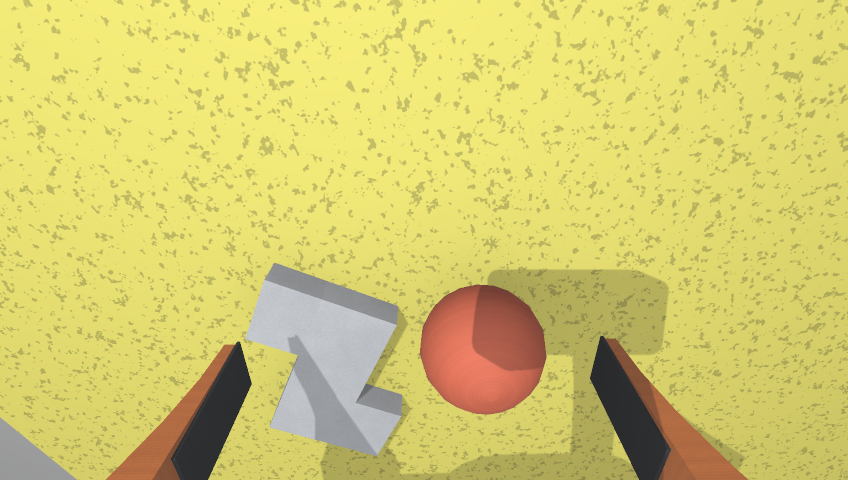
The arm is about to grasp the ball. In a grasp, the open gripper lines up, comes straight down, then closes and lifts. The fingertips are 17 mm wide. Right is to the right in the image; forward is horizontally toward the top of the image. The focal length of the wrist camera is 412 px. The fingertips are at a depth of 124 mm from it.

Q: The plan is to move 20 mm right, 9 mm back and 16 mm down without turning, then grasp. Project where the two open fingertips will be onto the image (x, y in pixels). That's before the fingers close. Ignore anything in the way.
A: (326, 346) and (628, 342)

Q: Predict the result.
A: It's held firmly, and lifts cleanly.

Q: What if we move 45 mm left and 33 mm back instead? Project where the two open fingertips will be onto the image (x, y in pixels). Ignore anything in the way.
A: (132, 437) and (444, 432)

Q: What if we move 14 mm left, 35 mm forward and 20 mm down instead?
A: (201, 229) and (546, 224)
